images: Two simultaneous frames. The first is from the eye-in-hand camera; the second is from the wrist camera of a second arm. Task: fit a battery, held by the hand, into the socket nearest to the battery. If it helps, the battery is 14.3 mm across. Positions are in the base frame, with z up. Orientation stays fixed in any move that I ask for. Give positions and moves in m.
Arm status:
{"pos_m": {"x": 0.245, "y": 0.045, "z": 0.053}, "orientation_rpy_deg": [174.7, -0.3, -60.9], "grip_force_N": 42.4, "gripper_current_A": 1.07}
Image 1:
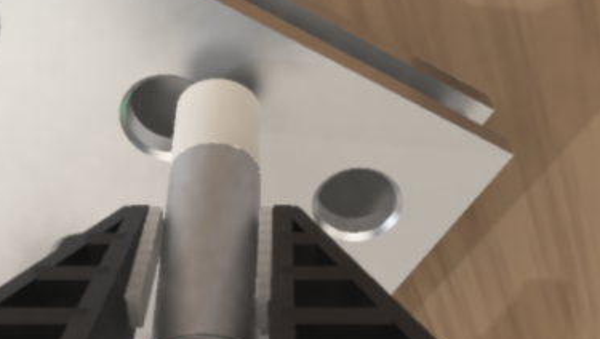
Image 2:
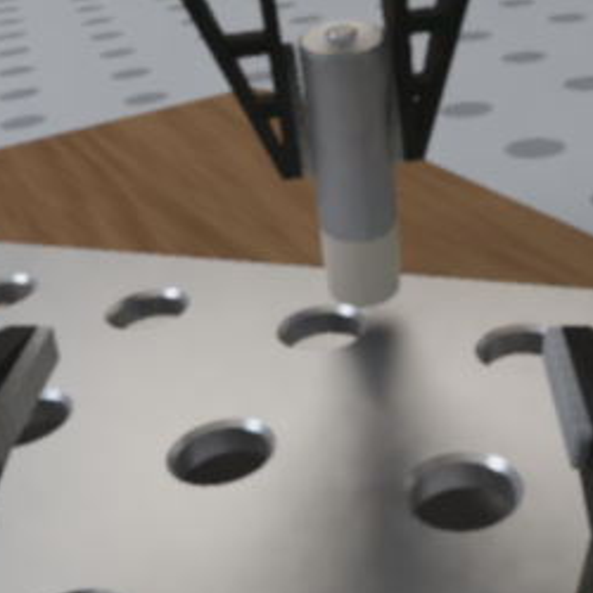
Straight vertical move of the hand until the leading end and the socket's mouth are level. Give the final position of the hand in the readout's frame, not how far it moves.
{"x": 0.245, "y": 0.045, "z": 0.048}
